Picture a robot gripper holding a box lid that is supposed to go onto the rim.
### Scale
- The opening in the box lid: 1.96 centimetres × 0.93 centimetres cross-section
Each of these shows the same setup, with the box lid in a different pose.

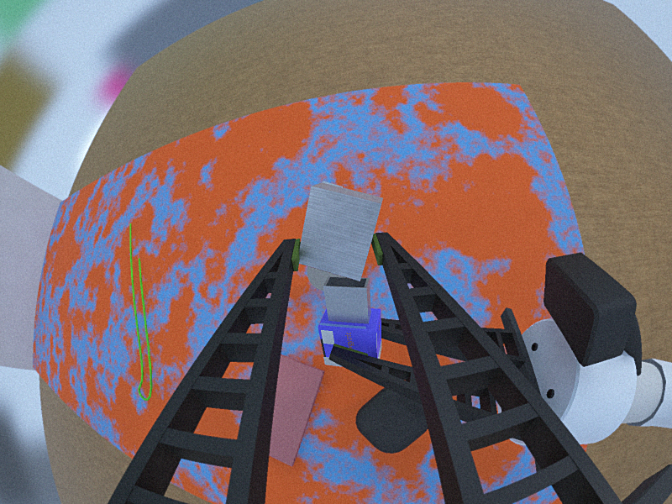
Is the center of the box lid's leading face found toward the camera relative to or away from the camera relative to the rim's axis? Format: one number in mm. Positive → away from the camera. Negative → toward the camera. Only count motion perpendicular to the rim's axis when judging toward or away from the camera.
-3.3

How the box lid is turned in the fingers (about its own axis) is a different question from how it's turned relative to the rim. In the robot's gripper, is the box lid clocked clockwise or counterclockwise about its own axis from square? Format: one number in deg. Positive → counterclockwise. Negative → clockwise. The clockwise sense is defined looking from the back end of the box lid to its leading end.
-14
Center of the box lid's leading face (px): [332, 265]
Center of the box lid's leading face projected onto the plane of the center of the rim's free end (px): [335, 287]
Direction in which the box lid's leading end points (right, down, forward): [-0.21, 0.91, 0.37]

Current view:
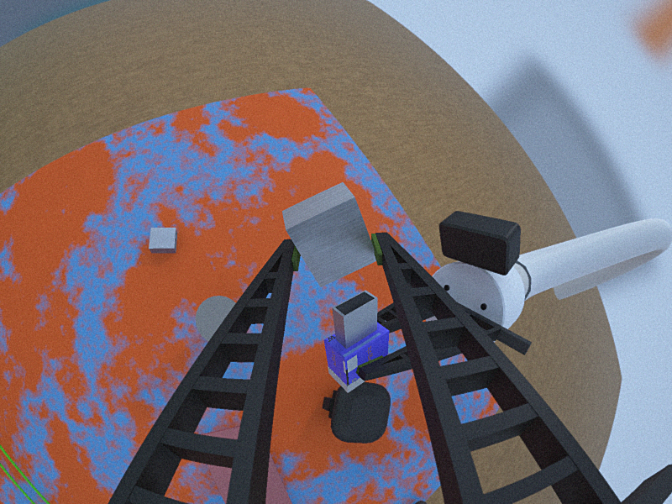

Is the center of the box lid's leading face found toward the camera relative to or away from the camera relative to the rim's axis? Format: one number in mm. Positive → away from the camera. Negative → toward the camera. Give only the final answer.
4.7

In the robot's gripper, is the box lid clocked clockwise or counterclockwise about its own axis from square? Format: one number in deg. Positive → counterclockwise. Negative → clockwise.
13
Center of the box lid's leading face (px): [344, 263]
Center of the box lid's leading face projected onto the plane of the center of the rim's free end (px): [347, 296]
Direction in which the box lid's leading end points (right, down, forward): [0.35, 0.71, 0.62]

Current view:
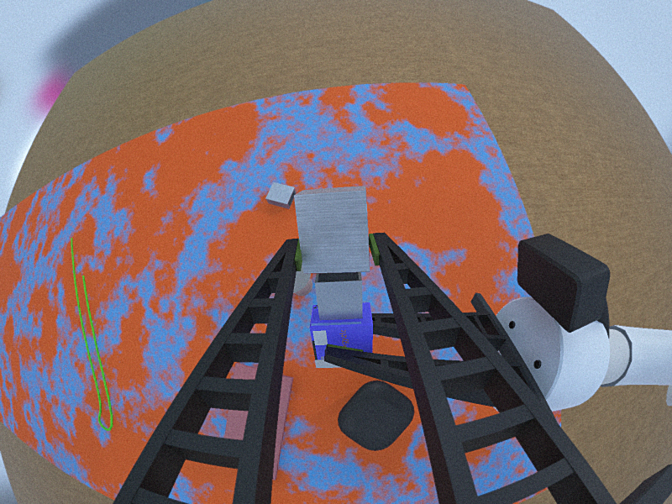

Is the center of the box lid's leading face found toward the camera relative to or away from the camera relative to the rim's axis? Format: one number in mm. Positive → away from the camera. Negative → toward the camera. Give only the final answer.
-0.2

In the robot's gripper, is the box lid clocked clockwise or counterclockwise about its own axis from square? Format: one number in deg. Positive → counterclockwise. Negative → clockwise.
-8
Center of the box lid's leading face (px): [338, 265]
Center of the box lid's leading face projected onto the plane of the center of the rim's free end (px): [338, 276]
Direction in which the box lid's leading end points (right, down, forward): [0.08, 0.94, 0.34]

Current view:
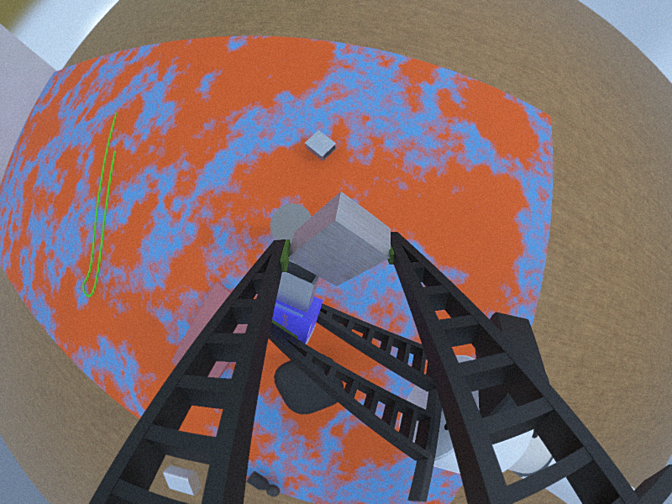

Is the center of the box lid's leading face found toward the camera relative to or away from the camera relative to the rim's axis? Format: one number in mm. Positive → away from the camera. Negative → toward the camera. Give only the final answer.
0.5

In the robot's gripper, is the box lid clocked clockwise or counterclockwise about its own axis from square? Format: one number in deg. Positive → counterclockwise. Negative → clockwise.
-14
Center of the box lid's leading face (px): [315, 259]
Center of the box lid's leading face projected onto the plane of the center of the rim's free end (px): [311, 273]
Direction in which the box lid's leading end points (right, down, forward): [-0.63, 0.41, 0.66]
